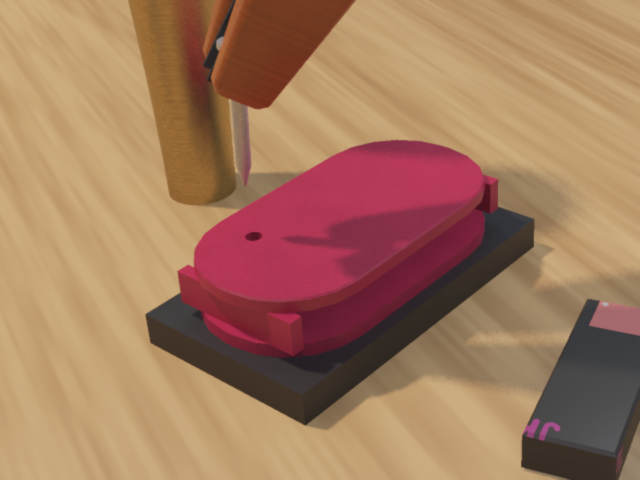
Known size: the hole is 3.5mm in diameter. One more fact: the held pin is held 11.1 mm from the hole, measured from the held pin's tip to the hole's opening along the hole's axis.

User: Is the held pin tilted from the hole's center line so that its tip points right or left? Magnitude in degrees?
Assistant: Left, 2.3°
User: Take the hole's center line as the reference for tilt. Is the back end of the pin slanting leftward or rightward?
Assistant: It slants rightward.
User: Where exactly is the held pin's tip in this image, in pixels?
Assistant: (245, 185)
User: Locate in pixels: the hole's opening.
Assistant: (253, 236)
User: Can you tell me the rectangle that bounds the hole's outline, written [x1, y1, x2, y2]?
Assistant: [244, 231, 262, 240]
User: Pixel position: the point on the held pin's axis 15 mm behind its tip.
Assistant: (240, 116)
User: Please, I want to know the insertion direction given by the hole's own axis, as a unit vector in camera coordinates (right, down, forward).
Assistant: [0.07, 0.85, 0.52]
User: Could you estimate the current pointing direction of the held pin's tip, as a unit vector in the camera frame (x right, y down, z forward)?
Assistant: [0.03, 0.85, 0.52]
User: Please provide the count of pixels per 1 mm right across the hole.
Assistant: 5.0
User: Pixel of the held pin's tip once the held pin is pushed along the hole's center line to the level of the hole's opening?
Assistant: (250, 234)
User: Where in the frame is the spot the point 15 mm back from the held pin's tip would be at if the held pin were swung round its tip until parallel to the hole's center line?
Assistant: (237, 116)
